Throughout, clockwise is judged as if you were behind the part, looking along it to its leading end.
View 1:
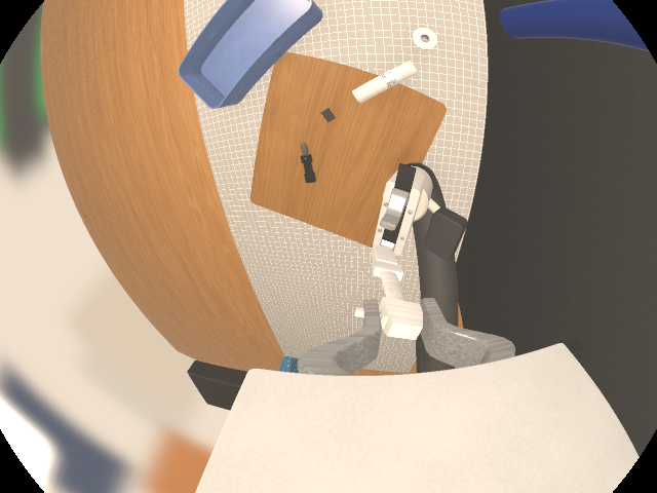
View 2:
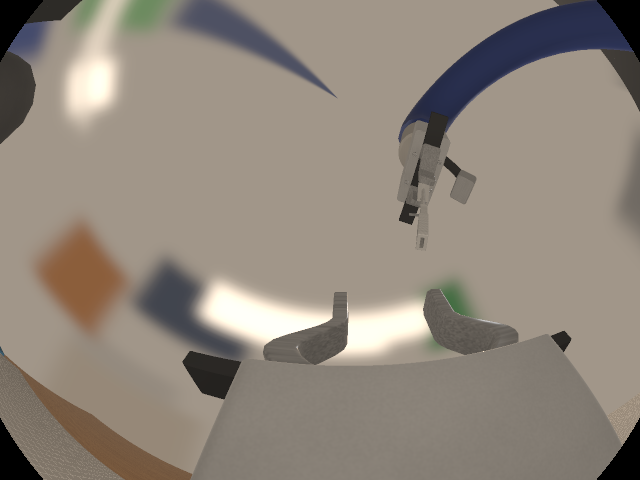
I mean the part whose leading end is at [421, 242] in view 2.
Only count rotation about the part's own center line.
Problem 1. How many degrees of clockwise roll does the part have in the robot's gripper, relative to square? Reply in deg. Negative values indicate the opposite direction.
14
